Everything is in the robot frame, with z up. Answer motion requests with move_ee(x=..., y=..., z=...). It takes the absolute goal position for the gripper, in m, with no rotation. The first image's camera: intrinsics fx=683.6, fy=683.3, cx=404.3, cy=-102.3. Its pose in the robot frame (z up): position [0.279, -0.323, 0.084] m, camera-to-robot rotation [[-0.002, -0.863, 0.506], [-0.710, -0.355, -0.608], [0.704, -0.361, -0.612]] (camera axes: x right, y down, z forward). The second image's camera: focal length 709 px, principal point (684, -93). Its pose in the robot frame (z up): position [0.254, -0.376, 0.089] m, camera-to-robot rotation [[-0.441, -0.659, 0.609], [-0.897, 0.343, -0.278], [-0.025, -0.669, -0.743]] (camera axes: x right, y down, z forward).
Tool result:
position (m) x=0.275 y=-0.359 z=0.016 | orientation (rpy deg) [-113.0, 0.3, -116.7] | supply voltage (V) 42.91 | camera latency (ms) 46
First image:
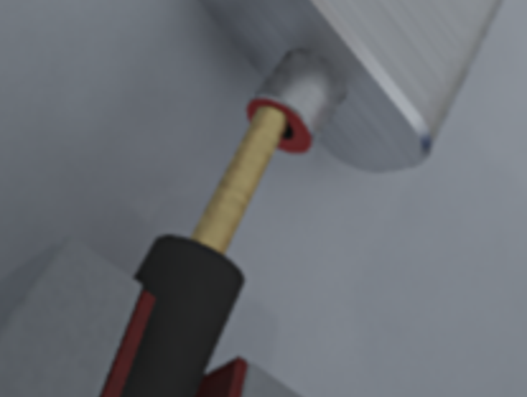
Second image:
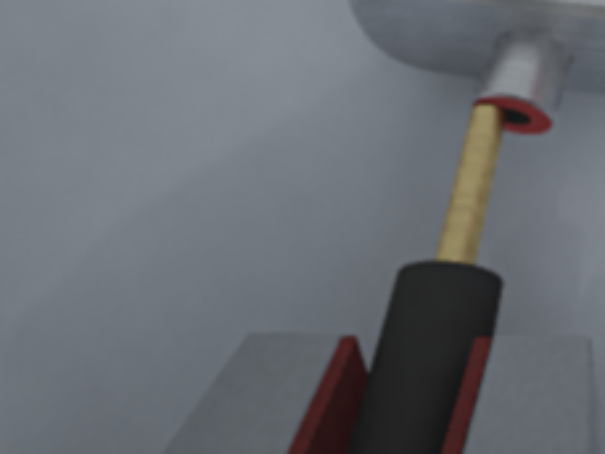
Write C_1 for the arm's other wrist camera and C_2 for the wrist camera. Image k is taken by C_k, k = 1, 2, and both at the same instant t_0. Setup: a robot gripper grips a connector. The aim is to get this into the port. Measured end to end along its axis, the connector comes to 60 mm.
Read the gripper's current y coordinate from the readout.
-0.359 m
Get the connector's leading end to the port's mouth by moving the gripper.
move_ee(x=0.274, y=-0.361, z=0.014)
